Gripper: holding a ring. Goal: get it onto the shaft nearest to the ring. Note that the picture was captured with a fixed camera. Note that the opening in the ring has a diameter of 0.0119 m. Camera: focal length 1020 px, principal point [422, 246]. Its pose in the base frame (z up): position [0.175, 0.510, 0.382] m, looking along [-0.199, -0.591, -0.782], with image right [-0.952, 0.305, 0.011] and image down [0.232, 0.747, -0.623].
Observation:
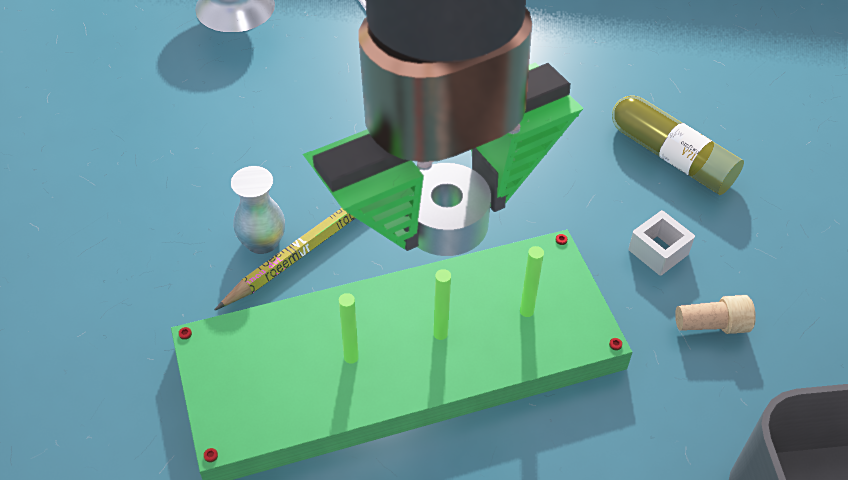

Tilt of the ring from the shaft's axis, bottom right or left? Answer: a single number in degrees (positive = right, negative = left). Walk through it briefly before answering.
Bottom at [445, 222]
10 mm back along its center line: [446, 205]
If it were straight, that would be at [446, 205]
The difference has a component of 0.0 px left
At about 2.72 px/mm, that's 0.0 / 2.72 = 0.0 mm
Its top leans asin(0.0 / 10) = 0° that way
=> 0

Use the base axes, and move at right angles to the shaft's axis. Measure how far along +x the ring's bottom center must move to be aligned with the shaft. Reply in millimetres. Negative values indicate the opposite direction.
0.0

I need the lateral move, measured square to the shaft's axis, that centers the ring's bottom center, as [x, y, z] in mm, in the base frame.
[0.0, 0.1, 0.0]

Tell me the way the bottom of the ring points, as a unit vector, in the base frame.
[0.00, 0.00, -1.00]

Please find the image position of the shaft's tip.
[443, 275]

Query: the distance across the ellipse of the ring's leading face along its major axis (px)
85

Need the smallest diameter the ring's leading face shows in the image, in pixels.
65

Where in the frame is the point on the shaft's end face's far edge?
[443, 269]

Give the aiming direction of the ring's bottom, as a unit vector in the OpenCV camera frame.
[-0.01, 0.62, 0.78]

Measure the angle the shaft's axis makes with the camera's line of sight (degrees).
37

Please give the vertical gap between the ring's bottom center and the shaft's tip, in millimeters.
32.8

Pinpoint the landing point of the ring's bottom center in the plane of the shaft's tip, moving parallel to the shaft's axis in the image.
[443, 275]
